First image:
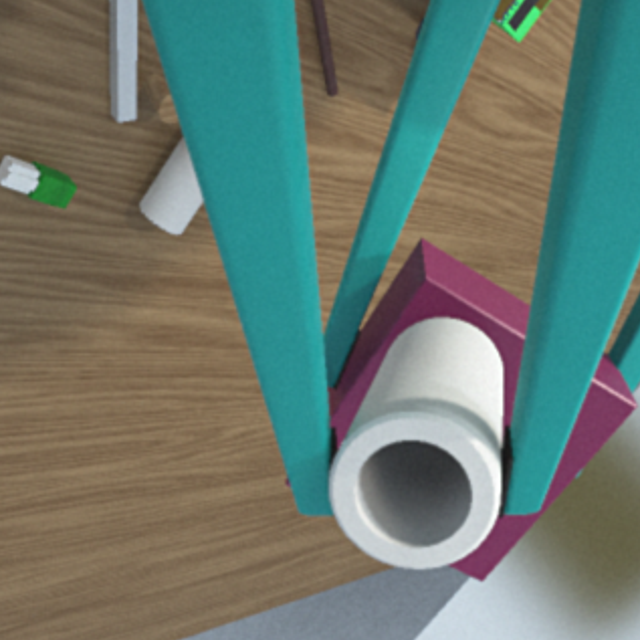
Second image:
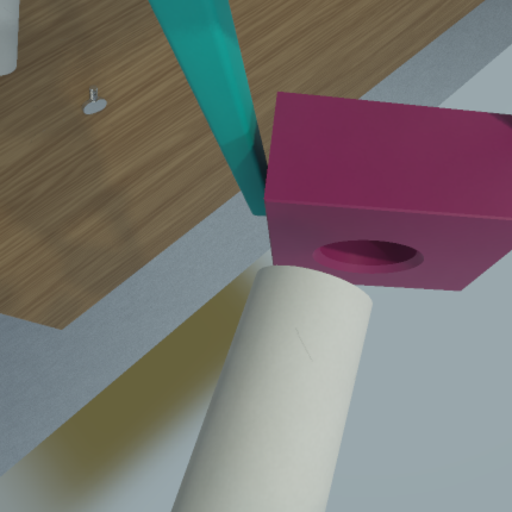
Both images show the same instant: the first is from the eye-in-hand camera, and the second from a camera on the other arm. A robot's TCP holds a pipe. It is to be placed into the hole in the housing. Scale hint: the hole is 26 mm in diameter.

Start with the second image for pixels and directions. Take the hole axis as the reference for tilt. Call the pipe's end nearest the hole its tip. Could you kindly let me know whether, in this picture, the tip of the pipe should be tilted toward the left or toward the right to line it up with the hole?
The tip should be tilted toward the left.
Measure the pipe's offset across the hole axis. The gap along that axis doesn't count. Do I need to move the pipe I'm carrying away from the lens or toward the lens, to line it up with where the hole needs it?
I need to move it away from the lens.
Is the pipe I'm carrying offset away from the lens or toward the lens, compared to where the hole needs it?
It's offset toward the lens.
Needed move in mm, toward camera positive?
-22.8 mm
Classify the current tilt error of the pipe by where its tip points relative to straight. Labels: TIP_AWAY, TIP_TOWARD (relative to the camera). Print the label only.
TIP_AWAY
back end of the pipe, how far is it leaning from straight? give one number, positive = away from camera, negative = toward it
-5°
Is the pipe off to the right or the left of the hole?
It's off to the left.
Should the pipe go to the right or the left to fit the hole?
It should go to the right.
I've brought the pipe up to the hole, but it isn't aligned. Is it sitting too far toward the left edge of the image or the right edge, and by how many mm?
The left edge, 12.4 mm
